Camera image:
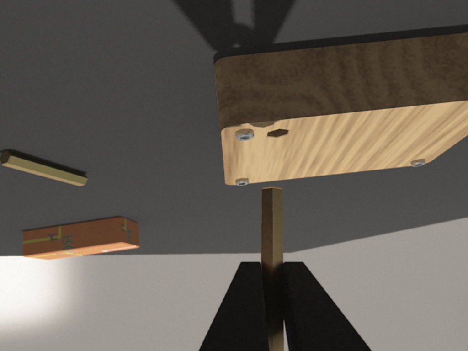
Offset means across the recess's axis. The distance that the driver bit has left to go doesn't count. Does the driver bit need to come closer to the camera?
No.
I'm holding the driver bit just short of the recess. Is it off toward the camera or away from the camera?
It's off toward the camera.
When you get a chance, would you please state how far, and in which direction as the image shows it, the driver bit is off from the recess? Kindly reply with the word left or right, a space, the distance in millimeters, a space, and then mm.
left 3.3 mm
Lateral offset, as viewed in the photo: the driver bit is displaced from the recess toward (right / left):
Left
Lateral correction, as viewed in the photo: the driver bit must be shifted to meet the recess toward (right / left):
Right
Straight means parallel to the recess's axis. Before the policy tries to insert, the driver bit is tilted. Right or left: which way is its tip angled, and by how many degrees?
Right, 7 degrees
